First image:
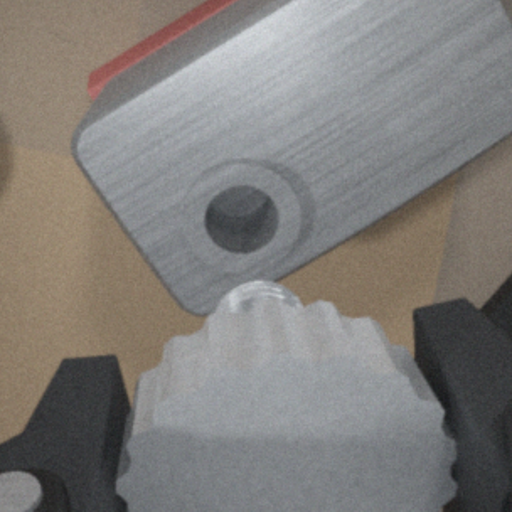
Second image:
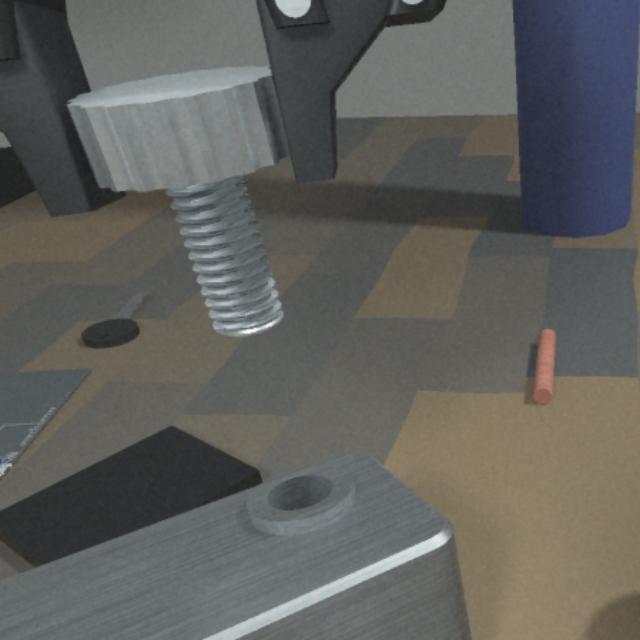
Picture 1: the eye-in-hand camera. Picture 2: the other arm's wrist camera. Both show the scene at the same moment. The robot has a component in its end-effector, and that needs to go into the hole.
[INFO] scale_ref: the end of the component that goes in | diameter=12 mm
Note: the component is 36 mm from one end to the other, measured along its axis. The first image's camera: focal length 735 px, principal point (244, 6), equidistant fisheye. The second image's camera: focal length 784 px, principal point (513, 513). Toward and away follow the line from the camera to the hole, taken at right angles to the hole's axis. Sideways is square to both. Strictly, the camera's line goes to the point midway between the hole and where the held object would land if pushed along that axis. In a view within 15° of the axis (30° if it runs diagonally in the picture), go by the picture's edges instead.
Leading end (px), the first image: (259, 321)
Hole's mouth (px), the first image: (241, 220)
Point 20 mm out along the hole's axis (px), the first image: (248, 271)
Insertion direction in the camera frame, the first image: [-0.05, -0.09, 0.99]
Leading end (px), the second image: (250, 323)
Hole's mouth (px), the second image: (300, 492)
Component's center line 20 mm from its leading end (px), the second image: (210, 199)
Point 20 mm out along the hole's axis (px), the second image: (272, 395)
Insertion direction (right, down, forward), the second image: [0.10, 0.83, 0.55]
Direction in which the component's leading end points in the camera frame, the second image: [0.10, 0.79, 0.60]
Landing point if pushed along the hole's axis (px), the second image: (298, 489)
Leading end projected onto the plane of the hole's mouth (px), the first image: (245, 225)
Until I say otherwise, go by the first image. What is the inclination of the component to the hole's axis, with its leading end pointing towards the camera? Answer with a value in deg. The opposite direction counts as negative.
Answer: -4
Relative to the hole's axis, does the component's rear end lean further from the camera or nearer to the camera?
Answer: Nearer
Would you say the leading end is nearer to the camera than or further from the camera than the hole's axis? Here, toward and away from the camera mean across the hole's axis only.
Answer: Further
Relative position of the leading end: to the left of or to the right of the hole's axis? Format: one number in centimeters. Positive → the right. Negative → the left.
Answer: 0.0
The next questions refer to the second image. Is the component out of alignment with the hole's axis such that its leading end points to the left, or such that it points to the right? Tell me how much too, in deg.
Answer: Right, 1°
